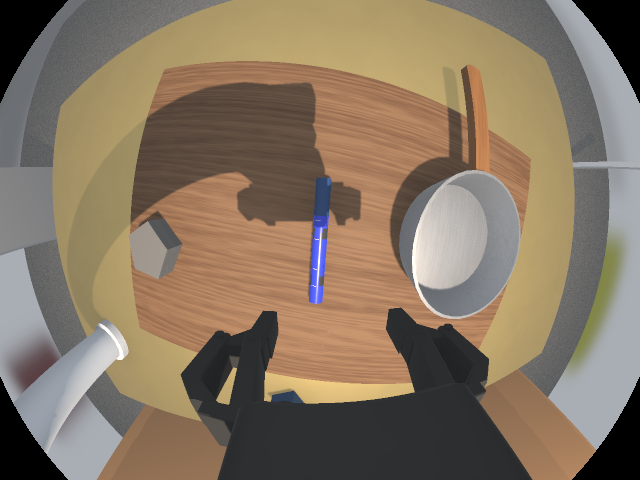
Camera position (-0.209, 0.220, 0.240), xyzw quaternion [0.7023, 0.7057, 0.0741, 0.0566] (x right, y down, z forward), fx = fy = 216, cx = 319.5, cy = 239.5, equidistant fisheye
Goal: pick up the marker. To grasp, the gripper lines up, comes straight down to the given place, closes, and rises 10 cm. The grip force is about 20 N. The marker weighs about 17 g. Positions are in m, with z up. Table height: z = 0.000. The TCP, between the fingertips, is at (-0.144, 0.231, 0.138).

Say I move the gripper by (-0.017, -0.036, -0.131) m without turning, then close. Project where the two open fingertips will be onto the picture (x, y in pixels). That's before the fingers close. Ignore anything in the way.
(264, 243) and (318, 243)

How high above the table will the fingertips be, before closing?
0.007 m

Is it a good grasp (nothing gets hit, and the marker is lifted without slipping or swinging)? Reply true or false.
false

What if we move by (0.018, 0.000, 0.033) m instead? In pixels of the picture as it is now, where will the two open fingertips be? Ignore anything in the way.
(271, 388) and (400, 382)

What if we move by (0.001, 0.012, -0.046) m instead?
(303, 290) and (383, 288)

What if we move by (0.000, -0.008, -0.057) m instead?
(278, 283) and (355, 282)

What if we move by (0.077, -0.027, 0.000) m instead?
(251, 401) and (333, 404)

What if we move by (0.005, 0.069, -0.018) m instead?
(389, 311) and (462, 302)

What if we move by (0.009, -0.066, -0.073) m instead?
(221, 283) and (285, 285)

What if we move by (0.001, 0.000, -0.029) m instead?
(284, 299) and (374, 298)
